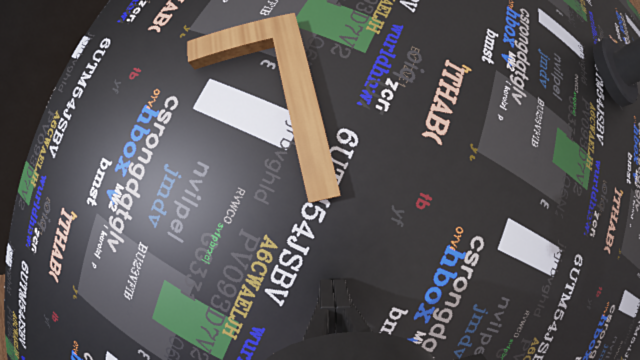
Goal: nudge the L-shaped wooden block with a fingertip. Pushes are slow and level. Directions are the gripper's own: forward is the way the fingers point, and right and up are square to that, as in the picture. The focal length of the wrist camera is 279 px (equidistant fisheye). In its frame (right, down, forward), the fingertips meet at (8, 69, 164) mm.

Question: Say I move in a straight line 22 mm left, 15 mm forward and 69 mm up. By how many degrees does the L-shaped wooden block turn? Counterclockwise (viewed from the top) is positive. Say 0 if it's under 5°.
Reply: 0
